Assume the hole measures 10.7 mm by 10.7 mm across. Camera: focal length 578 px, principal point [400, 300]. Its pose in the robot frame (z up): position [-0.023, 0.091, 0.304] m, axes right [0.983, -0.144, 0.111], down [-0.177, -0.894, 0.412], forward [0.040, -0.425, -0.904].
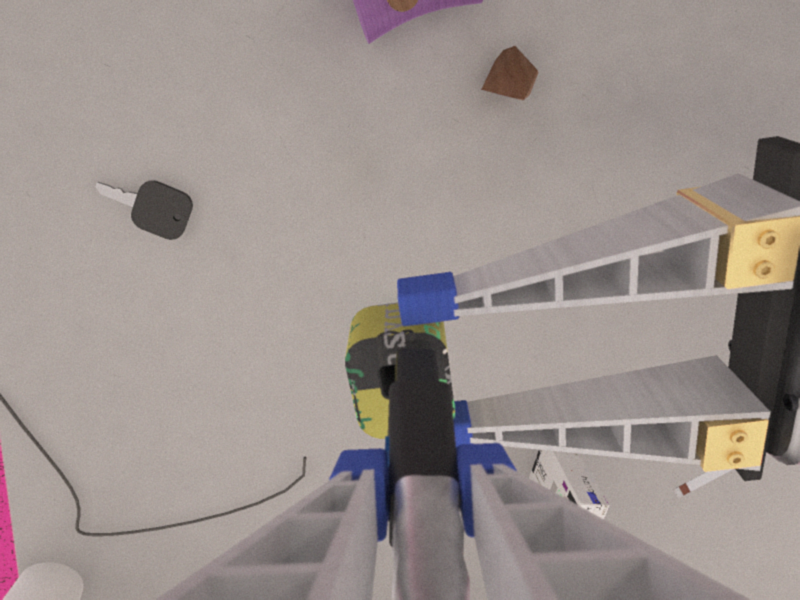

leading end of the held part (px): [415, 364]
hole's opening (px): [400, 381]
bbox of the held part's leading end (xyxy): [396, 348, 436, 379]
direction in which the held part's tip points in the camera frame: [-0.01, -0.53, 0.85]
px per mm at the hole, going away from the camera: 3.0
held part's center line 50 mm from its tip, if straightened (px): [421, 511]
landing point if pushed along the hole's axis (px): [415, 350]
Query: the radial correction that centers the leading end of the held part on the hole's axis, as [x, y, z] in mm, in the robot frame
[-5.5, -9.6, -0.8]
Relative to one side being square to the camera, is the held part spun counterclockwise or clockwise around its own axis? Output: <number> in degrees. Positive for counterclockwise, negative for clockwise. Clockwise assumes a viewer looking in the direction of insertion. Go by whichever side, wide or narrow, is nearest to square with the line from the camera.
-5
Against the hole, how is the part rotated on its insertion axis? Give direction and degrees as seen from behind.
Clockwise 10°
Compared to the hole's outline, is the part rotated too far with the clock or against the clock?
with
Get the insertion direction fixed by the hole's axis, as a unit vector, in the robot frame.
[0.12, 0.02, -0.99]
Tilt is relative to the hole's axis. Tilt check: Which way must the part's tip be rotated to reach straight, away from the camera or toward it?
The tip must be rotated 5° away from the camera.
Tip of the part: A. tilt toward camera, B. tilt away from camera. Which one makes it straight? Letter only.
B
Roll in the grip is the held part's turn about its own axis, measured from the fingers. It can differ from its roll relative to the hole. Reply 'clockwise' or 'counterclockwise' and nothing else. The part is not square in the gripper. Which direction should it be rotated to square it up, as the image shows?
counterclockwise
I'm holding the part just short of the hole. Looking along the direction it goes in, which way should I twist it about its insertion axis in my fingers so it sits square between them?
Counterclockwise
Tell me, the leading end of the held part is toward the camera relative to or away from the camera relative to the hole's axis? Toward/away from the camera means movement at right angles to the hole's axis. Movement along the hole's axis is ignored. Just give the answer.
toward
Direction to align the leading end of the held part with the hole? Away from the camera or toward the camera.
away
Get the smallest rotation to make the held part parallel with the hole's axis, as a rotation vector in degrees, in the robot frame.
[-5, 0, -1]
